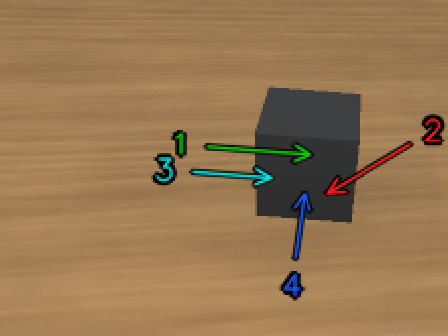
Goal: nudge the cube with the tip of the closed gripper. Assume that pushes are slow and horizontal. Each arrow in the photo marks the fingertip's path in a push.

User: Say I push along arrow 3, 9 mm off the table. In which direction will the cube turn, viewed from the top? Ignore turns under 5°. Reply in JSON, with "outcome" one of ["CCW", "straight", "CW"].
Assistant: {"outcome": "CCW"}
